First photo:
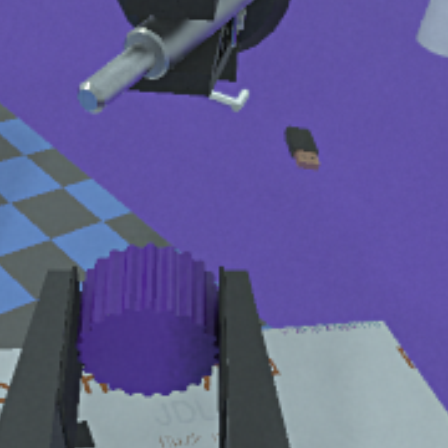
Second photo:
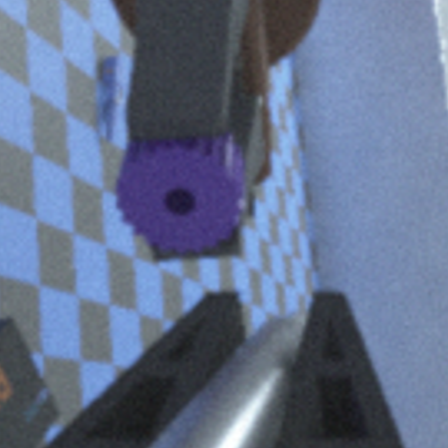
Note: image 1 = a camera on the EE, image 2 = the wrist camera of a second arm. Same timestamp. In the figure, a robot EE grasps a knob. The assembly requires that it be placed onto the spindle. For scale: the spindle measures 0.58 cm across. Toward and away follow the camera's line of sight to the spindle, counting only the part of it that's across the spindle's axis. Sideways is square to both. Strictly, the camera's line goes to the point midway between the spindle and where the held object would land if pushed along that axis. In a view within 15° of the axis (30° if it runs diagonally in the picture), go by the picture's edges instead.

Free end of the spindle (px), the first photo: (87, 100)
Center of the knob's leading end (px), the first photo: (150, 291)
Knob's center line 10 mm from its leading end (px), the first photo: (148, 336)
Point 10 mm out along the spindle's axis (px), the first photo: (55, 126)
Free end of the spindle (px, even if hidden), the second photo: (298, 324)
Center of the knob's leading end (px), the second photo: (179, 201)
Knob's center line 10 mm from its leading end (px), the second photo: (183, 176)
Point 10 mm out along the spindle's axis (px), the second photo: (304, 314)
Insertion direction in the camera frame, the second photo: [0.05, 0.13, -0.99]
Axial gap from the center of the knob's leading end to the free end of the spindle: 15.2 mm
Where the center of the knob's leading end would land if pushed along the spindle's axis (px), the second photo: (157, 205)
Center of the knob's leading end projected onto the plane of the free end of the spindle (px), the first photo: (192, 244)
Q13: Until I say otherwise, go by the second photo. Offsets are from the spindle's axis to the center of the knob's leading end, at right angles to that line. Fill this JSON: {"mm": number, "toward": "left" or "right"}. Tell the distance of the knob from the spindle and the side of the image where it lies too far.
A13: {"mm": 23.8, "toward": "left"}
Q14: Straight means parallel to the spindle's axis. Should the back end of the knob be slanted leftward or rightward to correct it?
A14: It should be slanted rightward.
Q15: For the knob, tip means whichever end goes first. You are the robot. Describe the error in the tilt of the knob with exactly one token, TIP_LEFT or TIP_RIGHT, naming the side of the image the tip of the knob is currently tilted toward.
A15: TIP_RIGHT
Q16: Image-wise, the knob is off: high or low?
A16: High
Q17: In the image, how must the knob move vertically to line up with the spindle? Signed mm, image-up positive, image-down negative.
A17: -21.1 mm
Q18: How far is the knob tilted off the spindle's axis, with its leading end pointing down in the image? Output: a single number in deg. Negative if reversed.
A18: 28
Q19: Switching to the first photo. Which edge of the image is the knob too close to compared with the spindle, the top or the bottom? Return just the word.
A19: bottom
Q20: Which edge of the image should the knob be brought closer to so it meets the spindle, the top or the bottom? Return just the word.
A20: top
